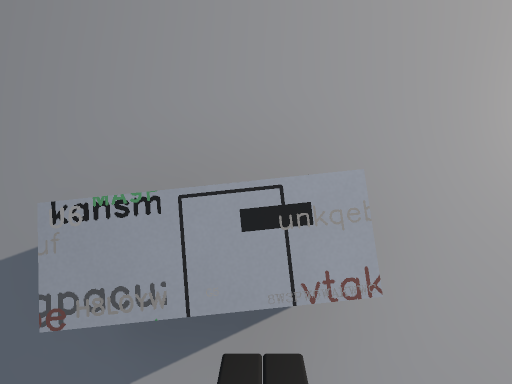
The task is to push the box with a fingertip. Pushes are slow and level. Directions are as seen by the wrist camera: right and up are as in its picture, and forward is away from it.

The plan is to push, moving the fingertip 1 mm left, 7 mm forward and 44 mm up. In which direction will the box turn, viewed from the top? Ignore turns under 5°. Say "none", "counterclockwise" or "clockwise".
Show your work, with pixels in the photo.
The push goes from [262, 365] to [260, 200].
In the photo, it goes mostly up.
The center of mass is at [217, 250].
The push's line passes right of the center of mass.
Pushing up, right of the center of mass, turns it counterclockwise.
Answer: counterclockwise
